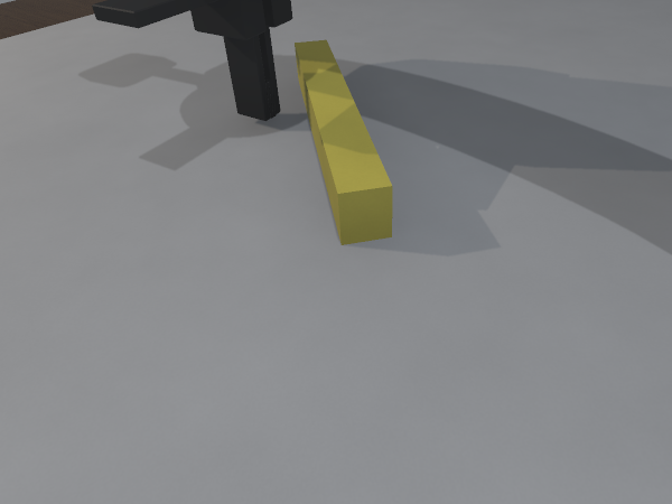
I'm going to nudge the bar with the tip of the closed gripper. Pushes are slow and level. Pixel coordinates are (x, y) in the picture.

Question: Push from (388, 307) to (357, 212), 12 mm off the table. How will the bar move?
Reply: It slides along with almost no turn.
